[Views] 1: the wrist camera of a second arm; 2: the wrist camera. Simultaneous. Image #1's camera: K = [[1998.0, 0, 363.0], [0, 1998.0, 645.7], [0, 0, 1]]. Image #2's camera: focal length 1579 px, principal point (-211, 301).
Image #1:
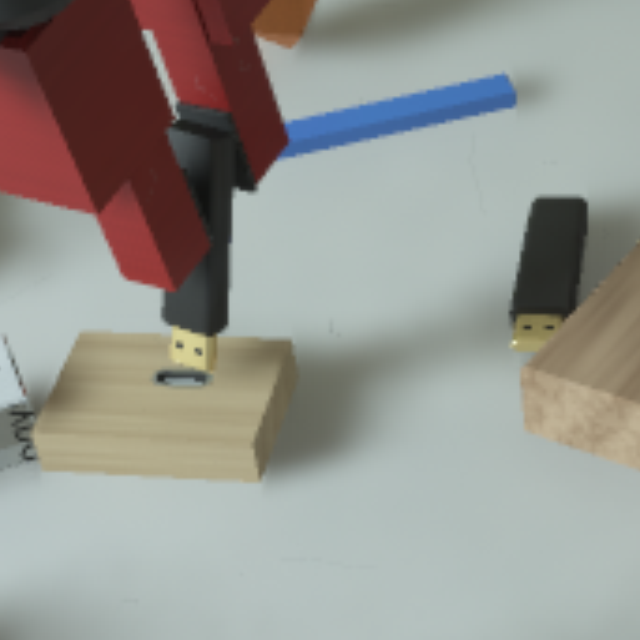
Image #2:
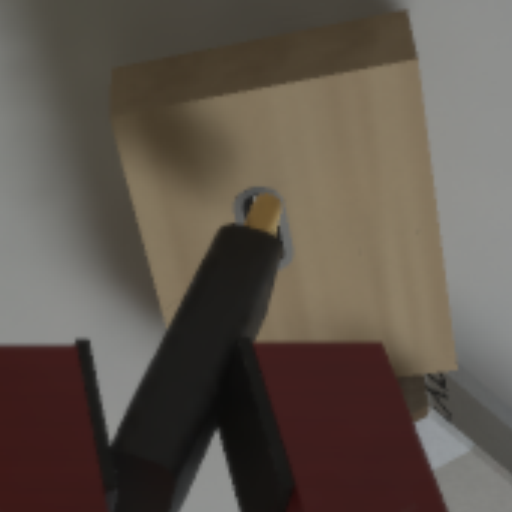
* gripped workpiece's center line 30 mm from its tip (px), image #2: (167, 432)

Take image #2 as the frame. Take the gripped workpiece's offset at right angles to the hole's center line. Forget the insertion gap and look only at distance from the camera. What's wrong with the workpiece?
Too close to the camera.

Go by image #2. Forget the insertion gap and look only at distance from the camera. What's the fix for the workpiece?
Move it away from the camera.

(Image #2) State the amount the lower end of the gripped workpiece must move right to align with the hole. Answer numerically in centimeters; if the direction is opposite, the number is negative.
0.01
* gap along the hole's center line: 0.30 cm
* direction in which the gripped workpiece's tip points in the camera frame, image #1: [-0.07, 0.84, 0.54]
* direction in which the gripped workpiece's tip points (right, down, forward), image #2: [0.46, -0.56, 0.69]
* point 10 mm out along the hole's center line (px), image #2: (268, 299)
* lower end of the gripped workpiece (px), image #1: (193, 364)
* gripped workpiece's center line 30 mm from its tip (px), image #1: (198, 185)
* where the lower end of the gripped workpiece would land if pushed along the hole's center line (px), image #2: (261, 209)

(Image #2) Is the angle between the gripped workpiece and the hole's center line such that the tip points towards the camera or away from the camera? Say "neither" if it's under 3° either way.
away

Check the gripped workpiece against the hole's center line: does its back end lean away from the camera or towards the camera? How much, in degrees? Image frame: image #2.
towards, 6°
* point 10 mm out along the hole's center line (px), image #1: (171, 328)
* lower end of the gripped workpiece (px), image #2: (262, 229)

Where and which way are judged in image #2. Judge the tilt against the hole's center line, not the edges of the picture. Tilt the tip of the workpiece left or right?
Left

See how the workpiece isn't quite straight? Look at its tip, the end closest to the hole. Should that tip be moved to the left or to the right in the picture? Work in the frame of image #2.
Left

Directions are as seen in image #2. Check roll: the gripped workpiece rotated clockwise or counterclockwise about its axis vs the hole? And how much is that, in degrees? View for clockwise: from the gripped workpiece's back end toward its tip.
clockwise, 19°
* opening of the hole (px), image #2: (263, 230)
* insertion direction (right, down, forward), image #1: [0.12, 0.69, 0.72]
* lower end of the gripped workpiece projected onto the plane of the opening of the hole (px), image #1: (196, 379)
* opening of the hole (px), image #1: (182, 377)

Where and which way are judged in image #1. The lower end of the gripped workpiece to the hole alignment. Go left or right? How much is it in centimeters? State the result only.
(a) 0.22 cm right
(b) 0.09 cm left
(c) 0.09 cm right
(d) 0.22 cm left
d
